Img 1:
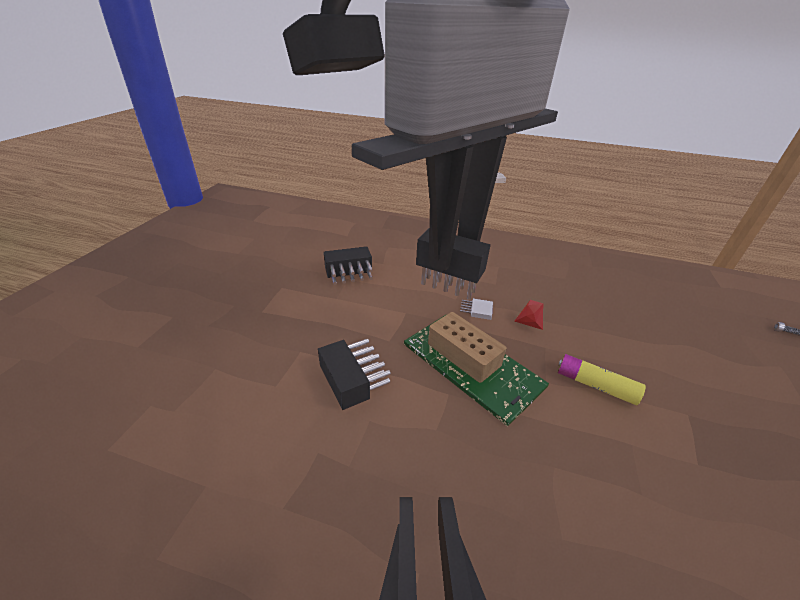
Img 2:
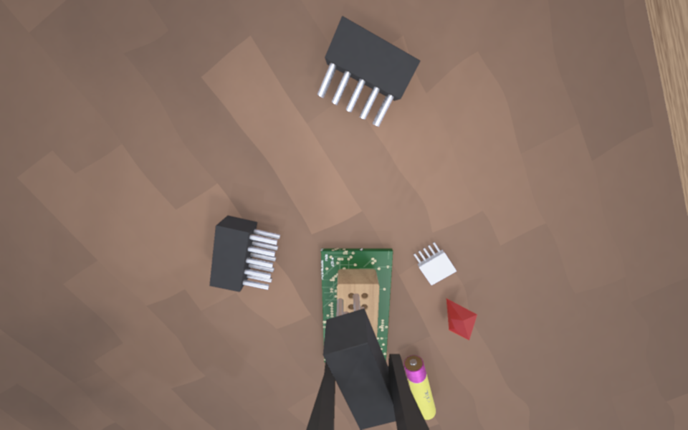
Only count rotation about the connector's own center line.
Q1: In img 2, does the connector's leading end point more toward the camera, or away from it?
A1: away

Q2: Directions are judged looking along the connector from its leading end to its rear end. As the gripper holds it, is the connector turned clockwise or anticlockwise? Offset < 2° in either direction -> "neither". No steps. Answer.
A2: clockwise
